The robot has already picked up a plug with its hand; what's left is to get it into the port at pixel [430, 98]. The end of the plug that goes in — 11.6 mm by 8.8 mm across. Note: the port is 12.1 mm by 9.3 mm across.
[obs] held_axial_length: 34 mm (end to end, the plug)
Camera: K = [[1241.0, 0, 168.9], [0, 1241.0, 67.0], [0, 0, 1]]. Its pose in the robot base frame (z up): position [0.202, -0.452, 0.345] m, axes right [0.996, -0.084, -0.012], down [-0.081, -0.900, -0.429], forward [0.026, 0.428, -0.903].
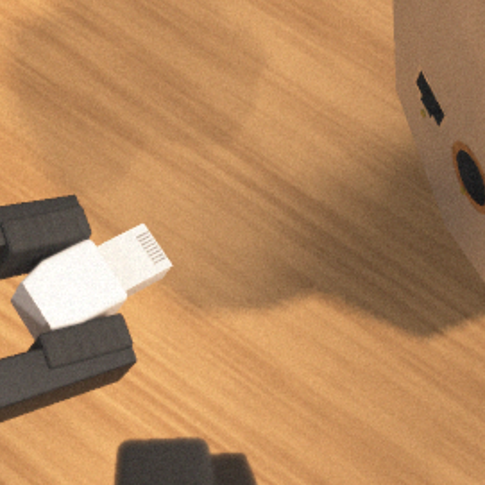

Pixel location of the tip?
[153, 250]

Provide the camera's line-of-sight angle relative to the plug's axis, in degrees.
59 deg

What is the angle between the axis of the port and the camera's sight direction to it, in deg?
71 deg

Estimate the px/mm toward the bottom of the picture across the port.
4.4

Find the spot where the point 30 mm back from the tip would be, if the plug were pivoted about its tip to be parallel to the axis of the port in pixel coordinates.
[26, 297]

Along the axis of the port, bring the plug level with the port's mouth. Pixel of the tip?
[438, 143]

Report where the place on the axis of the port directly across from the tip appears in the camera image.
[139, 205]

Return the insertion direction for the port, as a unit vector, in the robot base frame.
[0.96, 0.28, 0.00]

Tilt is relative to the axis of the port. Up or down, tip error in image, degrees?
Up 6°

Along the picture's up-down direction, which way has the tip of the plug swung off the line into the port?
Upward

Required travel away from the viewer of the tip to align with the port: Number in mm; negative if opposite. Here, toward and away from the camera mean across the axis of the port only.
-6

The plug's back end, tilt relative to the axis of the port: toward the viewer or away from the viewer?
toward

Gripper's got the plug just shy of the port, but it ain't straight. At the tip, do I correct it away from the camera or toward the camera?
Toward

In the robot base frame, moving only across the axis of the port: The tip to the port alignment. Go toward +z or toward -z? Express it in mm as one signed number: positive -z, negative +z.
-9

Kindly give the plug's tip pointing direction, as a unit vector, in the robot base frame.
[0.79, 0.47, -0.39]
